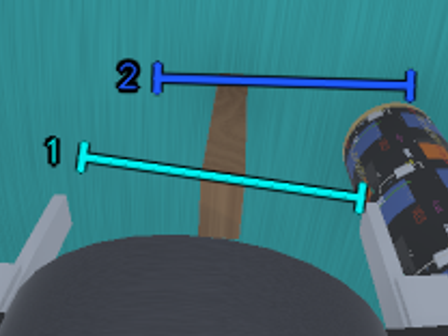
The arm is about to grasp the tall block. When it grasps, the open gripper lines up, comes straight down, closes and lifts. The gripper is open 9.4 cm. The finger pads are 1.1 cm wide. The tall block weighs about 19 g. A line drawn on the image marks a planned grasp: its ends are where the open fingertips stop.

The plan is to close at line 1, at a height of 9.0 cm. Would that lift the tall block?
Yes
